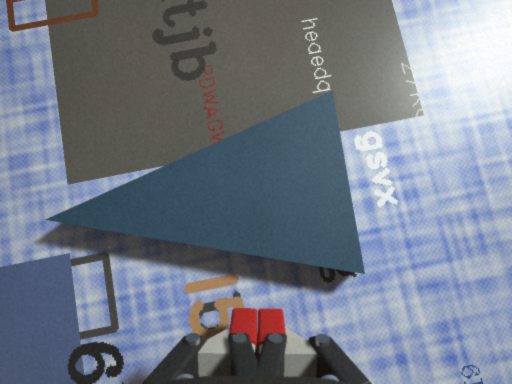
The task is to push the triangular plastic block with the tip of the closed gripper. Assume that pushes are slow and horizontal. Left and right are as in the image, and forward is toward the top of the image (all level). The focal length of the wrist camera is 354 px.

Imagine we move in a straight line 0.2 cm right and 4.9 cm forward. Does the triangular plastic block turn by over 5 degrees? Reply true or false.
true
